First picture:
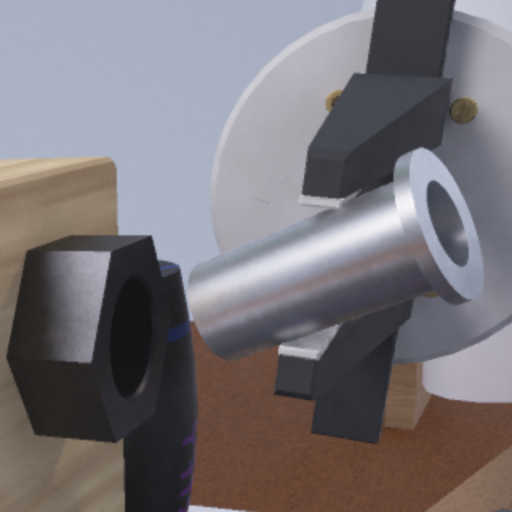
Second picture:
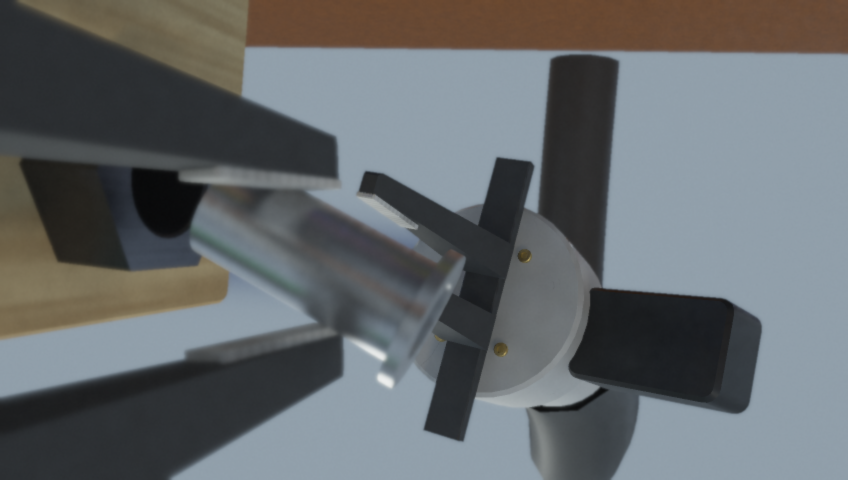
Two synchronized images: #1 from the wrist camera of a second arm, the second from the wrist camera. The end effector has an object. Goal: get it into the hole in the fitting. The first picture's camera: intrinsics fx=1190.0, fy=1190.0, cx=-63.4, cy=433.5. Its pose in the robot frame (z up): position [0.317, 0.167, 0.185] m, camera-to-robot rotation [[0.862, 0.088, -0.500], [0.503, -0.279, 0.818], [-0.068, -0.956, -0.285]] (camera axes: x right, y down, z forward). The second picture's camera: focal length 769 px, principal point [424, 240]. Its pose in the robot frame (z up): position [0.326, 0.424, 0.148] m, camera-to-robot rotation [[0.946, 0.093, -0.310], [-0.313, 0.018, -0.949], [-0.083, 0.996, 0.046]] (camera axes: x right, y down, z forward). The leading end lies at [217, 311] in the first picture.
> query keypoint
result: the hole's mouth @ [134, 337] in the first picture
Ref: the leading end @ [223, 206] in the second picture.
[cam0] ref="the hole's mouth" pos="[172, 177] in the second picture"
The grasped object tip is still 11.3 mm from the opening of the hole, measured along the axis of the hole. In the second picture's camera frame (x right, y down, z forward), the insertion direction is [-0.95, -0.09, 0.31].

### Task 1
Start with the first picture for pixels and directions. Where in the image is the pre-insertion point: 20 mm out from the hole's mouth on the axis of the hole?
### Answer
[271, 344]

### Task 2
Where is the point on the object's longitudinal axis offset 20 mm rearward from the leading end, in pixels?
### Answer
[348, 261]

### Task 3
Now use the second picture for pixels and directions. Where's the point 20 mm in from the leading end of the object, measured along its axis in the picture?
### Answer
[344, 274]

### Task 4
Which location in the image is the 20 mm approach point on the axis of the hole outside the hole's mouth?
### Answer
[292, 186]

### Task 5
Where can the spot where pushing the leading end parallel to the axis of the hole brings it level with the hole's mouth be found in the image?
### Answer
[156, 200]

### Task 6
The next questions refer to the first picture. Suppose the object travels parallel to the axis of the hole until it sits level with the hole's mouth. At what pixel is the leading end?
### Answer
[142, 309]

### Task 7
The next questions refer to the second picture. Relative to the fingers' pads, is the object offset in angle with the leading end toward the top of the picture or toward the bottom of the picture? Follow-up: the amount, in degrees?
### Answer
30° up

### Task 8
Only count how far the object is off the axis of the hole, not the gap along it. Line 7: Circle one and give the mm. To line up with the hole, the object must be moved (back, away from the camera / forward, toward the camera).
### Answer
Back, away from the camera, 3.4 mm

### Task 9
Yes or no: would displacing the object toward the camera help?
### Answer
No

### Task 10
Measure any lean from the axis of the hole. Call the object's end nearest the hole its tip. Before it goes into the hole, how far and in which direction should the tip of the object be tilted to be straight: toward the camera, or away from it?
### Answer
8° away from the camera

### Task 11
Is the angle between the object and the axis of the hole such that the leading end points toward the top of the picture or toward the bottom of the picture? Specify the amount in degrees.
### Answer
23° up

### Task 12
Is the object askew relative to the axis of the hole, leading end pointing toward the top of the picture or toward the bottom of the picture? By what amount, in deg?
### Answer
23° up
